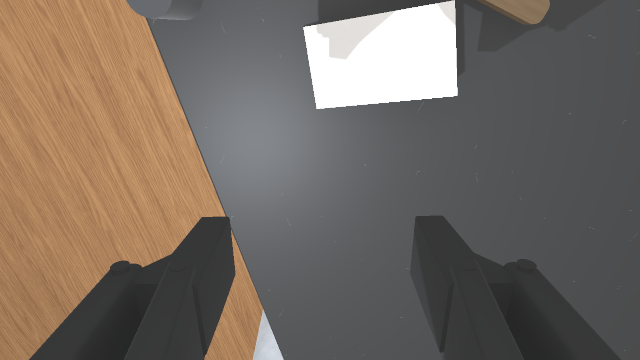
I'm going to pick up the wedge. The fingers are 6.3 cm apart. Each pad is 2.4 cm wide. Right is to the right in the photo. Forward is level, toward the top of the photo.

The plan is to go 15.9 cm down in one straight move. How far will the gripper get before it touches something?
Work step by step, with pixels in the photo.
Path of the gripper's tip: [322, 246] to [321, 131]
Height above the table: 17.6 cm to 1.7 cm
Nothing is in the way.
Answer: All the way
